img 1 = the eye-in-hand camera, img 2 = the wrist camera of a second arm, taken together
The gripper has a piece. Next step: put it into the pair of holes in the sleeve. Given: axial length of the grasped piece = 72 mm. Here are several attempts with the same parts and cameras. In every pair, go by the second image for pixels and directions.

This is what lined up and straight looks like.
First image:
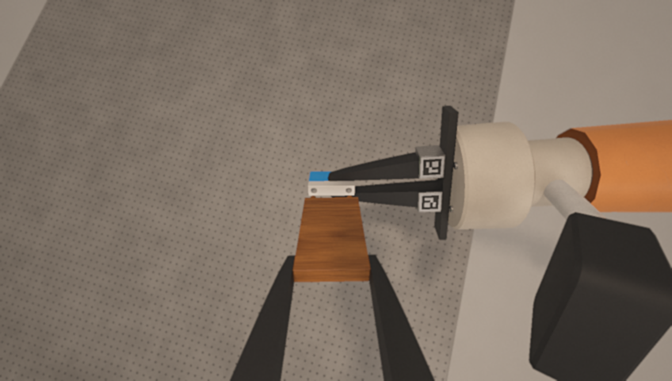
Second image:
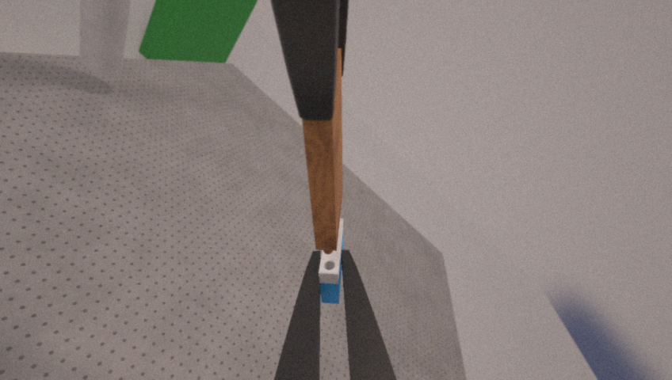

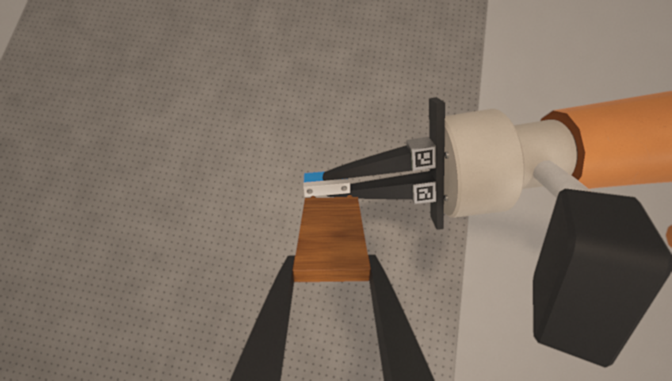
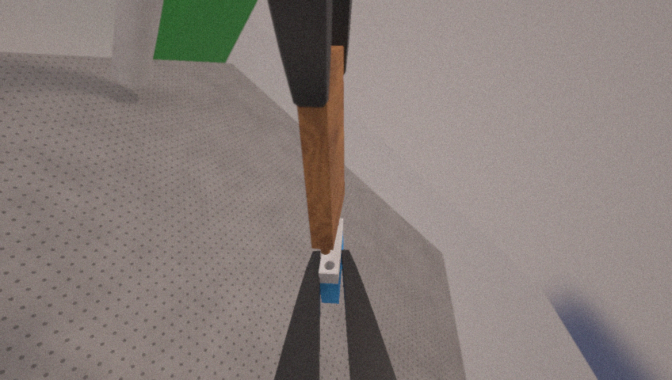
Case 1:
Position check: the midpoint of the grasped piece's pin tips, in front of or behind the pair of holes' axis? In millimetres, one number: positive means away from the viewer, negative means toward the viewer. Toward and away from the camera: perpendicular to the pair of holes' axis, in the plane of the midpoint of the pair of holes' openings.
-2.6

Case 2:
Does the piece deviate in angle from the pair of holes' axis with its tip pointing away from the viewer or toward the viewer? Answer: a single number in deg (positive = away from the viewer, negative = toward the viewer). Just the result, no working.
-3.7

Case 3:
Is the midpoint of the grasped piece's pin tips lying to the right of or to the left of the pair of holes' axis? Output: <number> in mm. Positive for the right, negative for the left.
-0.3

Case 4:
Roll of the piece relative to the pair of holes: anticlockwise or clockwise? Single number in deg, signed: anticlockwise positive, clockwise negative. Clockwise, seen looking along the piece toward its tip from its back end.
-3.4
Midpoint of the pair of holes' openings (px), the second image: [332, 242]
